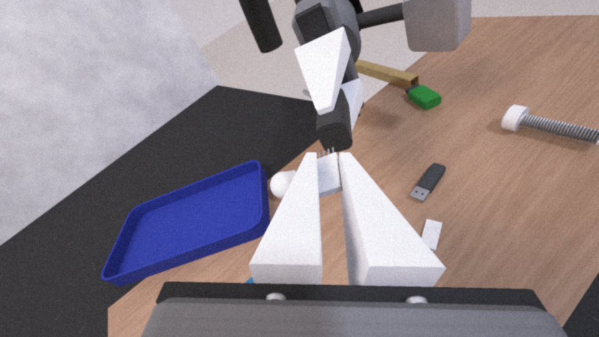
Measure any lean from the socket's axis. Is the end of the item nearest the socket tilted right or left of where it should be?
left
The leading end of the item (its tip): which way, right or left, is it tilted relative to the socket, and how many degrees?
Left, 3°
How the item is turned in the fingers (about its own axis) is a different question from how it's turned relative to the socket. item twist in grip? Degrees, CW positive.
-25°
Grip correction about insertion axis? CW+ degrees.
+25°
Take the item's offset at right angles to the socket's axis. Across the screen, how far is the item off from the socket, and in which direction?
1 mm to the left
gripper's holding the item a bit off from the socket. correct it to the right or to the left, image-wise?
to the right
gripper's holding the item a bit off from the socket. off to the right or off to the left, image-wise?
to the left
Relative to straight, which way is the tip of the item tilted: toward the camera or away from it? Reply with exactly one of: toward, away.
away
